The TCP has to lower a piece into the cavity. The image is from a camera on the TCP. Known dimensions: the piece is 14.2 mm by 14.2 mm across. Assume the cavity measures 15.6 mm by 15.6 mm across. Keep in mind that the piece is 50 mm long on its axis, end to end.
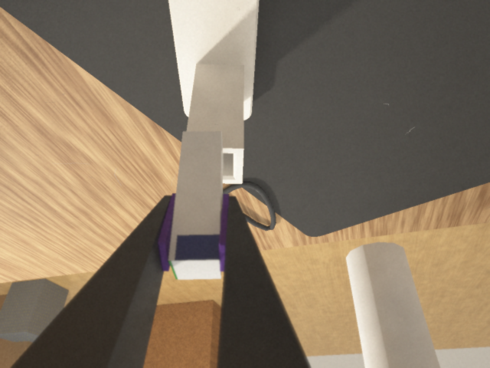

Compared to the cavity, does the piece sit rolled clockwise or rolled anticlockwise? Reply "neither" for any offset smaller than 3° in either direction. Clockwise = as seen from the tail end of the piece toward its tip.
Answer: neither
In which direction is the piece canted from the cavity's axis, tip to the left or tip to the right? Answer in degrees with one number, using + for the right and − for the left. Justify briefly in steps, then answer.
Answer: Tip at (203, 144)
50 mm back along its center line: (196, 269)
If it were straight, that would be at (191, 269)
The difference has a component of 4.8 px to the right
At about 3.39 px/mm, that's 4.8 / 3.39 = 1.4 mm
Its tail end leans asin(1.4 / 50) = 2° that way, so its tip points to the left
Answer: -2
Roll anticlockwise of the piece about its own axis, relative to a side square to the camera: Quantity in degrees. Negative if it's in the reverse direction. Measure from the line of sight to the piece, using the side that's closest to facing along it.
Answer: 7
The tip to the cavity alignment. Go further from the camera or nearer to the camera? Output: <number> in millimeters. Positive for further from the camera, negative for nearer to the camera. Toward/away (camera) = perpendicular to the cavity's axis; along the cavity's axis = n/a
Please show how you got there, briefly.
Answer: Tip at (203, 144), cavity at (215, 166)
Gap along the axis ≈ 2.4 mm
Pushed straight in, it lands at (204, 139)
Its miss has a component of 25.8 px nearer to the camera
Scale that way ≈ 1.61 px/mm
Offset = 25.8 / 1.61 = 16.0 mm
Answer: 16.0
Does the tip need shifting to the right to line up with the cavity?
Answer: yes
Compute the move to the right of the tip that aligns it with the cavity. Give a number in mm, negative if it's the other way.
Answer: 5.2
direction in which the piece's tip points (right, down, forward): [-0.03, -0.80, 0.59]
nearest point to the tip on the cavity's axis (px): (214, 171)
